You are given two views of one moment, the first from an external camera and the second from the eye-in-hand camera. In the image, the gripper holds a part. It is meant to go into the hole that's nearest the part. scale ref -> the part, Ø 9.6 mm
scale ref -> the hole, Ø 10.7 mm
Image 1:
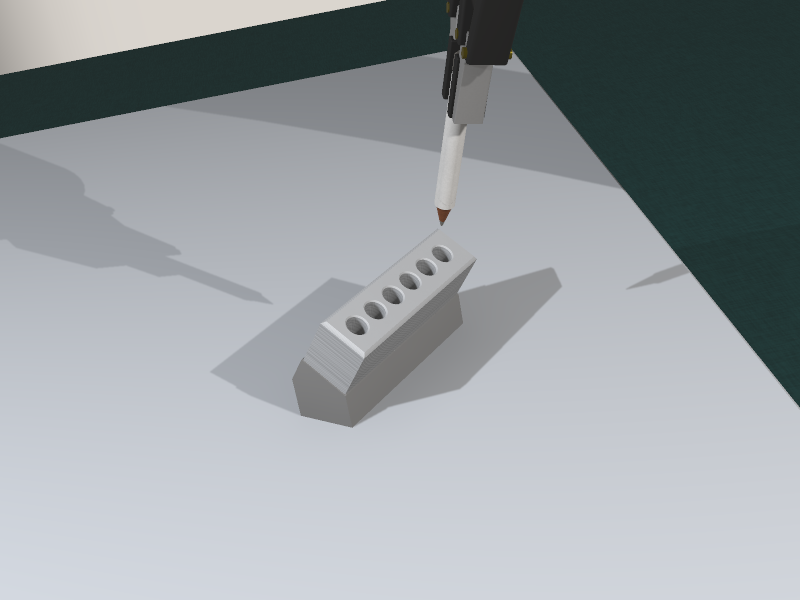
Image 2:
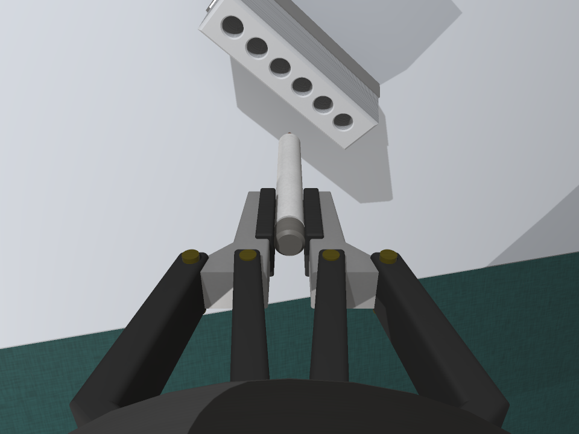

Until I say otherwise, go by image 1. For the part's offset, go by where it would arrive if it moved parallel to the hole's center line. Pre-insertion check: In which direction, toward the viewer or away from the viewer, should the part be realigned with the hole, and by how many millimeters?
Away from the viewer, 2 mm

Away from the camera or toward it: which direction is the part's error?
Toward the camera.

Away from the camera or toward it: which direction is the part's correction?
Away from the camera.

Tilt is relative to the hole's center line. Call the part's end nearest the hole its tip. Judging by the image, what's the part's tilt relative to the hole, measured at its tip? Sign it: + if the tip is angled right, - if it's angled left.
16°

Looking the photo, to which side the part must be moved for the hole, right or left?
Left
